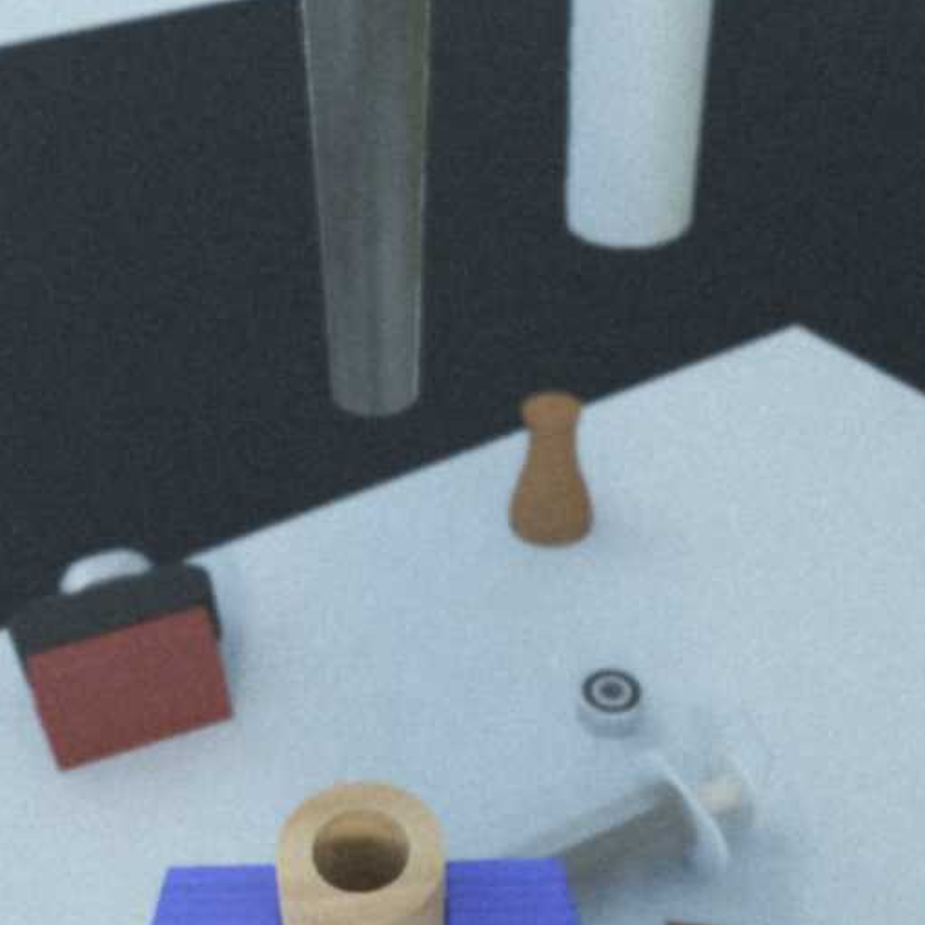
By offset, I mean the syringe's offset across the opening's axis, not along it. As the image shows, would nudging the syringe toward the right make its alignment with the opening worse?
Yes
